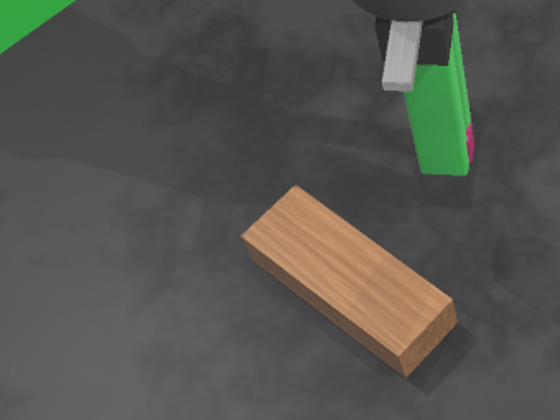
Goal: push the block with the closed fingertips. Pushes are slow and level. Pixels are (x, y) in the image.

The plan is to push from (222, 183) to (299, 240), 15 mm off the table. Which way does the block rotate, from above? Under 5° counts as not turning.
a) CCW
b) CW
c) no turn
c
